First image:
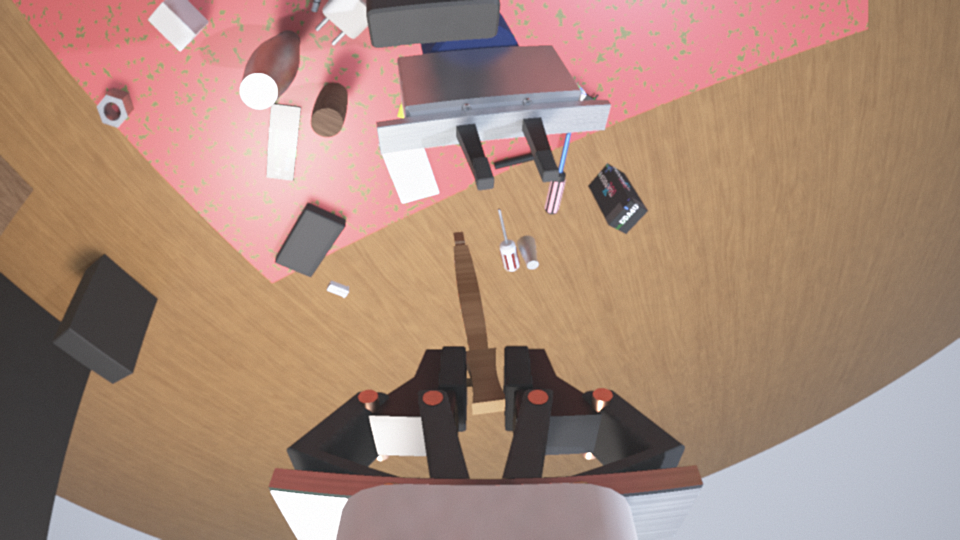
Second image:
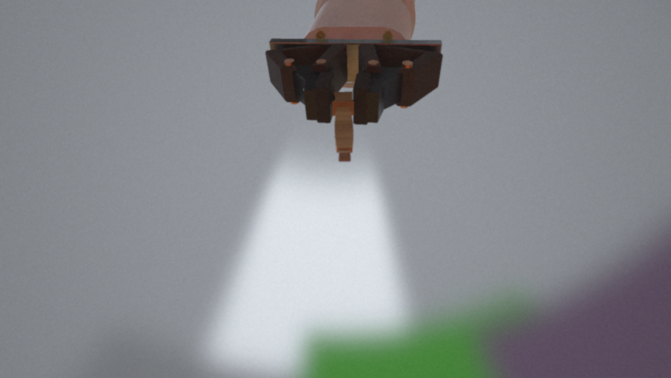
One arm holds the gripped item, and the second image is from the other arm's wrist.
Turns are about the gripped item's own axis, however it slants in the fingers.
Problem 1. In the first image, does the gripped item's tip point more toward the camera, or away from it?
away
